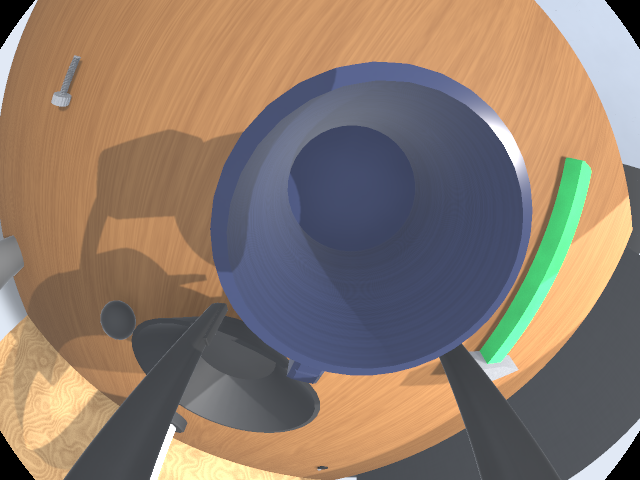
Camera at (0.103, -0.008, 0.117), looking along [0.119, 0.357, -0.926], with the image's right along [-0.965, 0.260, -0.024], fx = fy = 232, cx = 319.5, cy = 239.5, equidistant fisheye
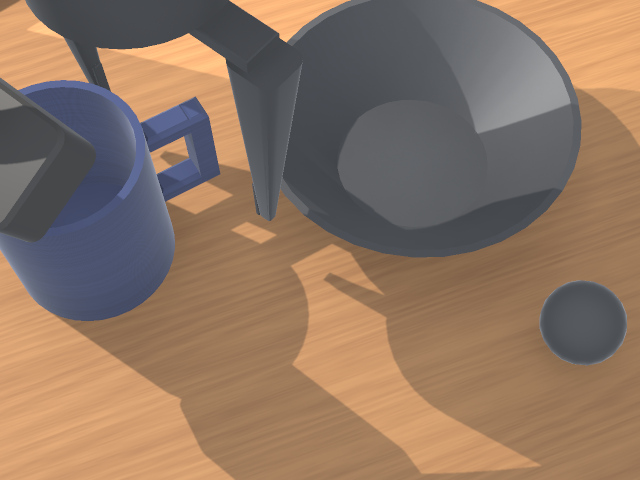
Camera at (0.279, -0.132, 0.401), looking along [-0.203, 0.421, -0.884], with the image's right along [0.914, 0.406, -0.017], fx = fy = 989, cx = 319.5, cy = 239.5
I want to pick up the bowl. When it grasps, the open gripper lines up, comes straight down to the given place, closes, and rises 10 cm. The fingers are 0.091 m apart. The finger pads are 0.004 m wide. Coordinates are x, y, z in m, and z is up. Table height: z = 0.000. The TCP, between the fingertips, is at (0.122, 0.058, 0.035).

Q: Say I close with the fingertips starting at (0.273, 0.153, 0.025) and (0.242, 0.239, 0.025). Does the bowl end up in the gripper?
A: No
